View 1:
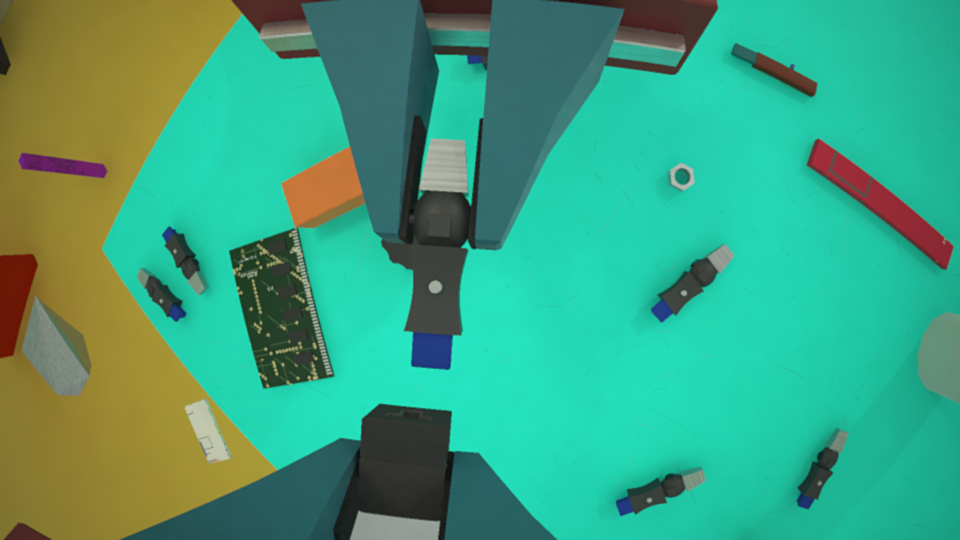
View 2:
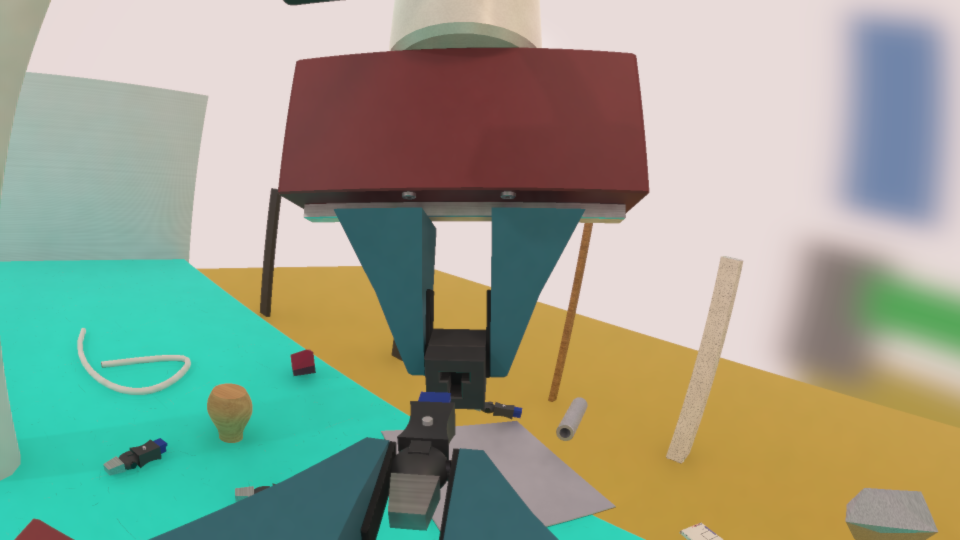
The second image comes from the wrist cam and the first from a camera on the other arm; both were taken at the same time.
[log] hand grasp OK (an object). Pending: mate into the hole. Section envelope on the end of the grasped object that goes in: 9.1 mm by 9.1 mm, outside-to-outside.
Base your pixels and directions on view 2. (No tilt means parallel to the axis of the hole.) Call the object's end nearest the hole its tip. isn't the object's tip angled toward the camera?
no
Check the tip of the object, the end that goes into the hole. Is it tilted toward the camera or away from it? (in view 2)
Away from it
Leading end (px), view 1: (432, 364)
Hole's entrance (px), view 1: (410, 413)
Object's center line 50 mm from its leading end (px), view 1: (447, 157)
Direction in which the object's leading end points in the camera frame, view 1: [-0.07, 1.00, 0.00]
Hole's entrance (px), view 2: (454, 385)
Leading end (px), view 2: (436, 404)
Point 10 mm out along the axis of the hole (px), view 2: (451, 402)
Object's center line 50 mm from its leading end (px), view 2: (410, 509)
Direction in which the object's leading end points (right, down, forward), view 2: [0.04, -0.22, 0.98]
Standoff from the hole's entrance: 13 mm
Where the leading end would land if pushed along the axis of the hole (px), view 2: (441, 383)
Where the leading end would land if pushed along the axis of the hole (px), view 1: (428, 416)
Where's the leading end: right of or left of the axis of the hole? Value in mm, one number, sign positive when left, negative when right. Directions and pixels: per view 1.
-4
